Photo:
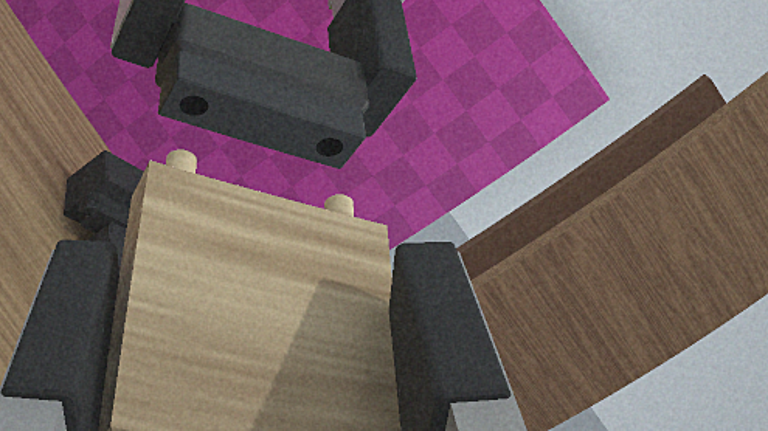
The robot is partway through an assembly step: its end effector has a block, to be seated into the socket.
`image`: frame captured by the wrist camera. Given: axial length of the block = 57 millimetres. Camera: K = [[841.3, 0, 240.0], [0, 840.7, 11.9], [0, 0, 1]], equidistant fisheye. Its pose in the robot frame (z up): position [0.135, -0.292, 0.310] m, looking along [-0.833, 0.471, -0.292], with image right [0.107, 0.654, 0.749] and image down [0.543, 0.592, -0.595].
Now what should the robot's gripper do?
Turn the block 2.0 degrees clockwise, as seen from its tail end. Shift the block 9 mm away from the viewer. Then push it straight in.
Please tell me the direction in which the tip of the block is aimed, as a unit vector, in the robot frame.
[-0.98, 0.03, 0.17]
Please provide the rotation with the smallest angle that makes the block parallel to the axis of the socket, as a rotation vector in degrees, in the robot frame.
[0, 0, 2]
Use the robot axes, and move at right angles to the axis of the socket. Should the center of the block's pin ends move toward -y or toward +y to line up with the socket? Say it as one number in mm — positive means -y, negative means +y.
-7
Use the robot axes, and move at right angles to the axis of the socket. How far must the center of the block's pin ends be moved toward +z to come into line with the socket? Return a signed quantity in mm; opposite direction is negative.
-6
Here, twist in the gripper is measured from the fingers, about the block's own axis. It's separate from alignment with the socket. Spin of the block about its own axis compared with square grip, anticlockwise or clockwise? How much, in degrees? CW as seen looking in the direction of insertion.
21.7 degrees clockwise
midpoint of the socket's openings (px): [263, 127]
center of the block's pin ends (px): [262, 180]
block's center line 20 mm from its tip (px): [259, 269]
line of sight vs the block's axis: 49.9 degrees
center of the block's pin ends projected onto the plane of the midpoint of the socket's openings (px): [262, 96]
